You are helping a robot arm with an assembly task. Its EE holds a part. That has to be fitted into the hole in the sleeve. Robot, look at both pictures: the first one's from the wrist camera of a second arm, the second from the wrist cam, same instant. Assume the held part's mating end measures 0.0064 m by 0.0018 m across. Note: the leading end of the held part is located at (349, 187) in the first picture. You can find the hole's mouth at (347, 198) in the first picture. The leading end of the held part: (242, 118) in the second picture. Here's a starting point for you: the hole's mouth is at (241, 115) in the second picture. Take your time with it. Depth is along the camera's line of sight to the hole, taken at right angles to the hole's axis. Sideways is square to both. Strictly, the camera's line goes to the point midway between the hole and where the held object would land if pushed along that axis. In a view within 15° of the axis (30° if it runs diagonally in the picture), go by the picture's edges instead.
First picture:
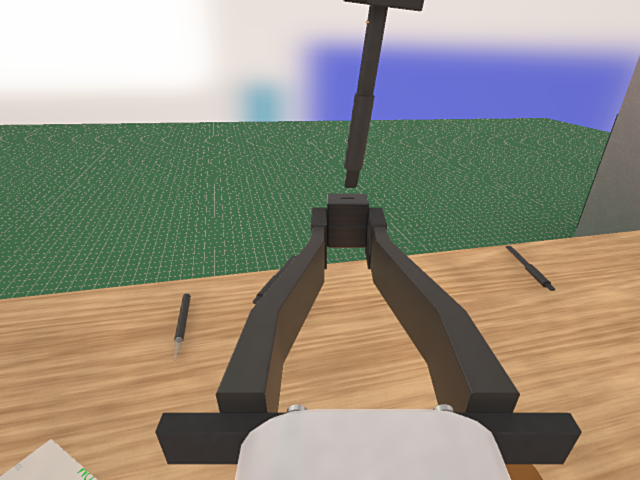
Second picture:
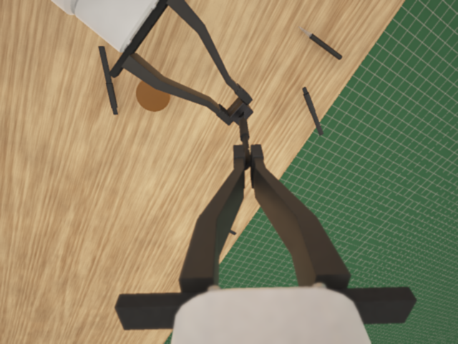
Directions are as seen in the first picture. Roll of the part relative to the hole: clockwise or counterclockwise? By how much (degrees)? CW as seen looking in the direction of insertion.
Unclear from this view: somewhere between 9.0° clockwise and 26.0° counterclockwise. A closer look or another angle would help.

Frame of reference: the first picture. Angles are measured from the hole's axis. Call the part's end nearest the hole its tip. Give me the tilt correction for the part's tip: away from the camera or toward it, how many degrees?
Toward the camera, 4.9°

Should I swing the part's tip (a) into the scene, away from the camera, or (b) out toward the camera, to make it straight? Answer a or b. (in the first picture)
b
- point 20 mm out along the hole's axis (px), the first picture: (348, 156)
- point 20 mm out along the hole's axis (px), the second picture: (246, 122)
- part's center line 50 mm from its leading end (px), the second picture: (245, 142)
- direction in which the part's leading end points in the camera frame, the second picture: [-0.01, -0.53, 0.85]
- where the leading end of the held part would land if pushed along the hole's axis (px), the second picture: (241, 116)
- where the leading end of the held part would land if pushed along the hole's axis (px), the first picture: (349, 197)
